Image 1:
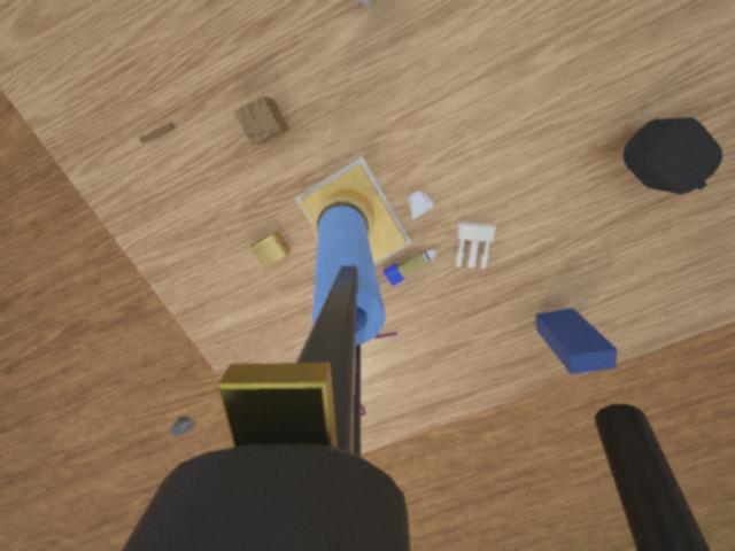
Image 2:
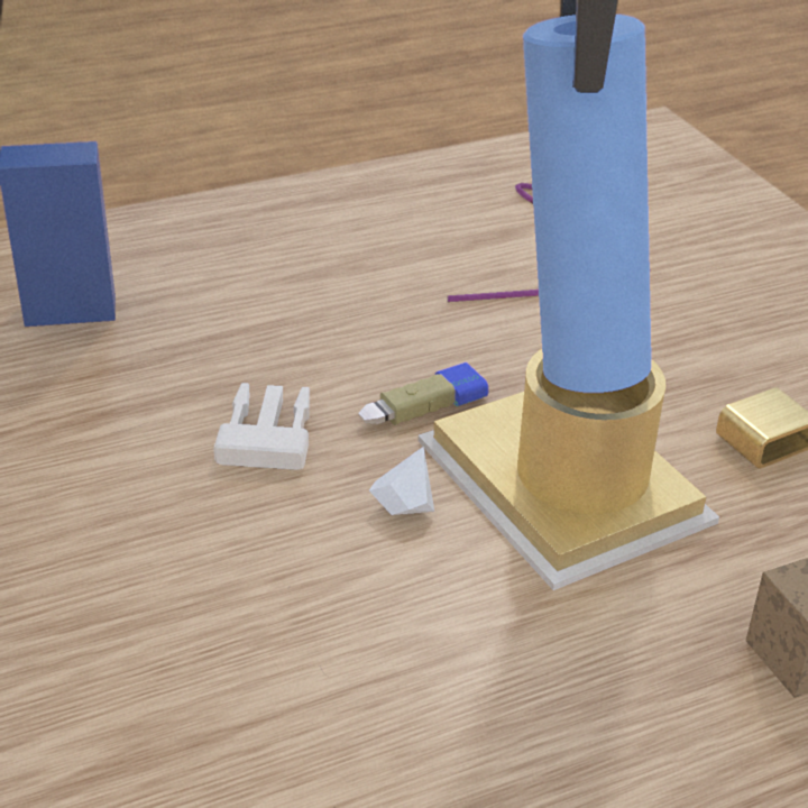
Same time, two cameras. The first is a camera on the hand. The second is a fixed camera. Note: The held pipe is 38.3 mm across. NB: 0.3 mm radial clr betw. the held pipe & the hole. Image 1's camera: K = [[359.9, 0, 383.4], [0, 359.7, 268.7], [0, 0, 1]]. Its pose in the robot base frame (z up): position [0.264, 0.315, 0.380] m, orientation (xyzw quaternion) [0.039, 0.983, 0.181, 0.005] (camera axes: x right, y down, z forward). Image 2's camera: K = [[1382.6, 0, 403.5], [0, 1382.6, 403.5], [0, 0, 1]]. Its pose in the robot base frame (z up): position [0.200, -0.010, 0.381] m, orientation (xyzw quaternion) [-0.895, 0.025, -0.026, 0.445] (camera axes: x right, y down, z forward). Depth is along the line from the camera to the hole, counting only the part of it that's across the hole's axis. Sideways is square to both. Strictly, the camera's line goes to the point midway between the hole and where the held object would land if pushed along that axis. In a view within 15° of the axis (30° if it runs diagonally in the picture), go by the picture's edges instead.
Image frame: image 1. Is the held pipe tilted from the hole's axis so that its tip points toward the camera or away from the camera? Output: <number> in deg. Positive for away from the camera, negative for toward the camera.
-5
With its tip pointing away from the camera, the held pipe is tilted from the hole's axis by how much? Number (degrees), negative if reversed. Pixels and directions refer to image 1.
-5
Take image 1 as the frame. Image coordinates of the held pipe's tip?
(342, 228)
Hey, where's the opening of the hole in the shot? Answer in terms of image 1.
(342, 227)
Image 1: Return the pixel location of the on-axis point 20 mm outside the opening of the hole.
(340, 233)
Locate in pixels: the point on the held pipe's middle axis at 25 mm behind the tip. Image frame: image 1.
(343, 241)
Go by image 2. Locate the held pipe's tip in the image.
(597, 367)
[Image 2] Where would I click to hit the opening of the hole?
(595, 377)
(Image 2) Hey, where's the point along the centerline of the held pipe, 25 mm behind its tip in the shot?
(594, 303)
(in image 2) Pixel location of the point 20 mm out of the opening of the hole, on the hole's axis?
(601, 331)
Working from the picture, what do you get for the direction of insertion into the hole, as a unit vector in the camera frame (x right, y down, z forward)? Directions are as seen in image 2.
[-0.02, 0.80, 0.60]
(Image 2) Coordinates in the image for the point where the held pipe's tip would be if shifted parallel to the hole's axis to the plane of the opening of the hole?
(595, 377)
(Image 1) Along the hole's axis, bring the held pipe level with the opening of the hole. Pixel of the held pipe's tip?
(342, 227)
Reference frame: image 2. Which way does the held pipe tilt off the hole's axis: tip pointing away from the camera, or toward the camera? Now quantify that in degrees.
8° toward
